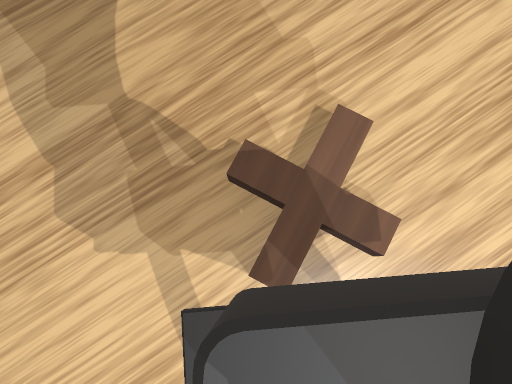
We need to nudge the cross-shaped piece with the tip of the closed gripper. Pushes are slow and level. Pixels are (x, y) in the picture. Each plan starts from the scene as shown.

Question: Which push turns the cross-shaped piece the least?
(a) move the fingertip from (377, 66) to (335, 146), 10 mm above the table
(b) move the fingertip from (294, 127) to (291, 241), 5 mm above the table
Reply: (a)
